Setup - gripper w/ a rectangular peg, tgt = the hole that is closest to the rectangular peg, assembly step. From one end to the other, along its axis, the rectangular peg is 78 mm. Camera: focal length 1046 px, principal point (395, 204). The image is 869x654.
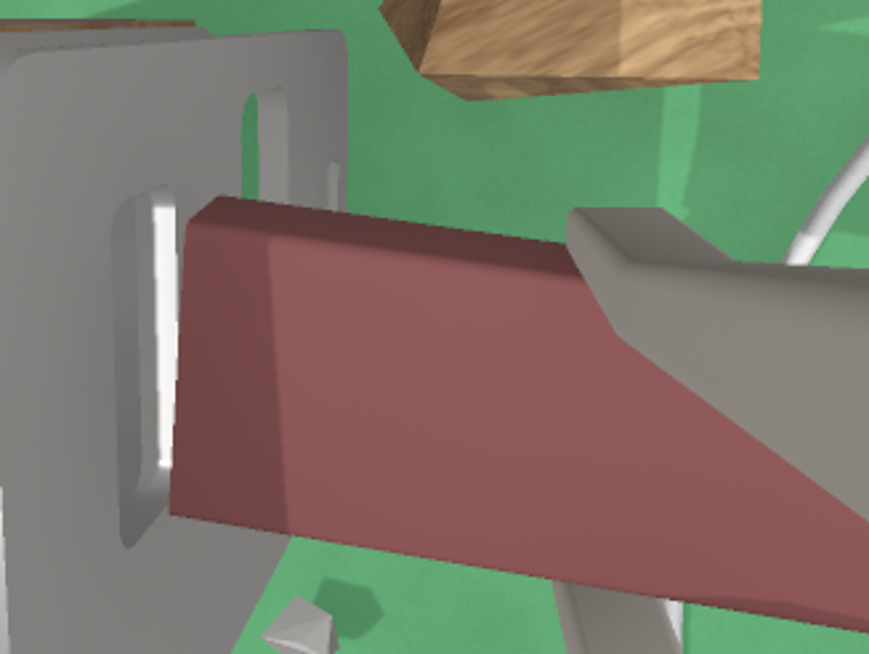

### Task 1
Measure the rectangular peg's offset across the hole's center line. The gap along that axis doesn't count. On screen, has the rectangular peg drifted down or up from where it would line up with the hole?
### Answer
Up

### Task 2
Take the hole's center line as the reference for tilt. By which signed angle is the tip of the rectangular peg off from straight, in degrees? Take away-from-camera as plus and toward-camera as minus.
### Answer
-4°

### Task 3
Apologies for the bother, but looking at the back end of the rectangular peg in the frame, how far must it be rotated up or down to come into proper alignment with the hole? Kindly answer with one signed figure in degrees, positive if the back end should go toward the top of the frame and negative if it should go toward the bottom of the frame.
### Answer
+4°

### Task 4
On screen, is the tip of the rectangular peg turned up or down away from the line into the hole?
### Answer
up

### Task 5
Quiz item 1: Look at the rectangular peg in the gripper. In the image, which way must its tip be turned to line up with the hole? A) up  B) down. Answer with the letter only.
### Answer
B
